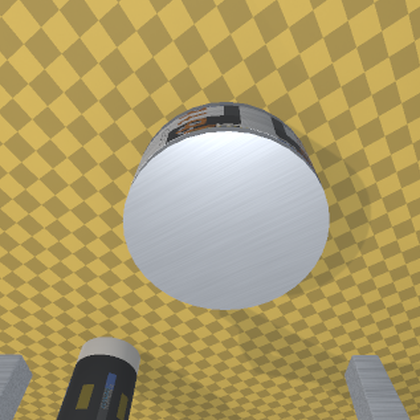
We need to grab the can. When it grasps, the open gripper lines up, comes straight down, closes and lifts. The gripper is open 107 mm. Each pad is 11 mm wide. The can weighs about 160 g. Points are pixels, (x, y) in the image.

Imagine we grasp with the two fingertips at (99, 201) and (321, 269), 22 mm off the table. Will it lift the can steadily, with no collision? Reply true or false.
true
